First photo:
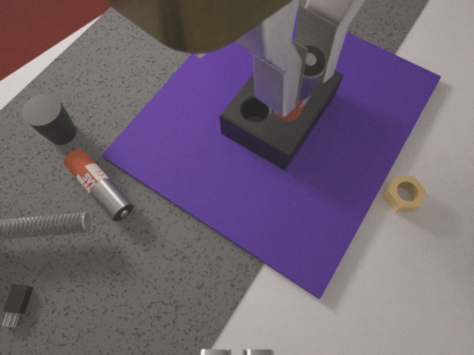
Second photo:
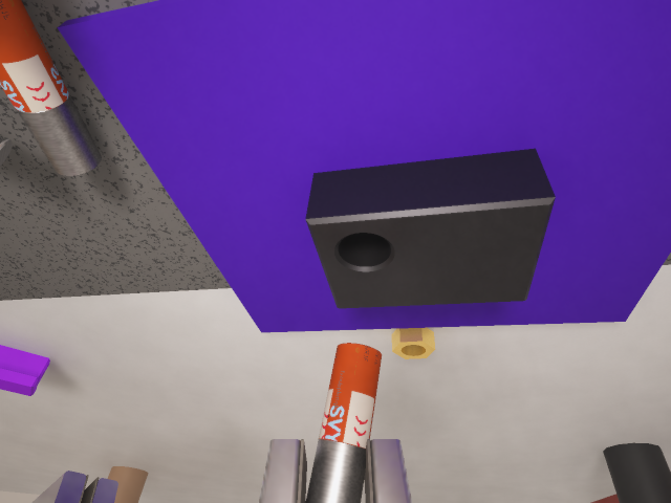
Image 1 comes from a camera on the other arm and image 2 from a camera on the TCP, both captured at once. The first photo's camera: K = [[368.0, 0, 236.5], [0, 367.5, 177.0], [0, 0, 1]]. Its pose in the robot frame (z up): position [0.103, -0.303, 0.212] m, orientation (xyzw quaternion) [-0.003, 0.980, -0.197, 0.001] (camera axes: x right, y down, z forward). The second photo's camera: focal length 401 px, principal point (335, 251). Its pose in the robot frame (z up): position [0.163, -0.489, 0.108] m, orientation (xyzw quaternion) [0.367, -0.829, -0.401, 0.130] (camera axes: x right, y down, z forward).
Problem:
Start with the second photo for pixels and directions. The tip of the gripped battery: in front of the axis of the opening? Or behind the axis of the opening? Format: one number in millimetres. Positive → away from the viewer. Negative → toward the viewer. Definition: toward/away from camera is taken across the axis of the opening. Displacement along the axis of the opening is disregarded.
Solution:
20.8
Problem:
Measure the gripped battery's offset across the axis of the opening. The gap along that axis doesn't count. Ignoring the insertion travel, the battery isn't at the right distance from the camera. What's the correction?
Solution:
Bring it closer to the camera.
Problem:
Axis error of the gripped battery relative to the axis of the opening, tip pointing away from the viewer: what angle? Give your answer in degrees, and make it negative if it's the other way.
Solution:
-9.8
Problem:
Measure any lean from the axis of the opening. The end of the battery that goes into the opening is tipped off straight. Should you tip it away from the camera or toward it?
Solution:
away
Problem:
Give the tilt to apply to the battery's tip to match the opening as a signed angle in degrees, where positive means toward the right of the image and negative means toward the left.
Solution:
-7.2°
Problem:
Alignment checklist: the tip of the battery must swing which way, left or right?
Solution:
left
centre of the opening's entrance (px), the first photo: (255, 108)
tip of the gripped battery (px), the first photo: (287, 108)
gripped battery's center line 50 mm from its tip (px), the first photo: (309, 60)
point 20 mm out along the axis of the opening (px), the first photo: (257, 88)
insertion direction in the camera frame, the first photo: [0.00, 0.39, 0.92]
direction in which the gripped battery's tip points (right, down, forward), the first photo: [-0.04, 0.19, 0.98]
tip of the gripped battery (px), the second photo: (359, 350)
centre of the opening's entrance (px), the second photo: (364, 253)
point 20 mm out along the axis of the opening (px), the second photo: (362, 308)
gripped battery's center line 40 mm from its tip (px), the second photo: (334, 495)
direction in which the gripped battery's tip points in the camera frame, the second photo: [0.20, -0.85, 0.49]
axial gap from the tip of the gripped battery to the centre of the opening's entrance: 22.4 mm
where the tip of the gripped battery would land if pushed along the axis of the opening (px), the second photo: (362, 291)
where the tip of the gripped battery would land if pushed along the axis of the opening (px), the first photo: (282, 130)
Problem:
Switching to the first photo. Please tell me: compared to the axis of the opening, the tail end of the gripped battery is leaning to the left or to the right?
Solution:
right
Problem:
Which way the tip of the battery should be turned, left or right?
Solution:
It should be turned to the right.
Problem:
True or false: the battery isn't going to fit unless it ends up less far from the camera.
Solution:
False
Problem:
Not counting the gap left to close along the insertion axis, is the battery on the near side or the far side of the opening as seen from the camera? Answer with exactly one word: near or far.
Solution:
near
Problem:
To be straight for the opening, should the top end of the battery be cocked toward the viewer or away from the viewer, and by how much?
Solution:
Away from the viewer, 11.5°
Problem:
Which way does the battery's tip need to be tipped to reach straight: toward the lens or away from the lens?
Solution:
Toward the lens, by 11.5°.
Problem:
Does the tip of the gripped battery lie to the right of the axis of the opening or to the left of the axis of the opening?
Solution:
right
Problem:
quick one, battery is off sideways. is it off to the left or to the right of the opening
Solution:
to the right
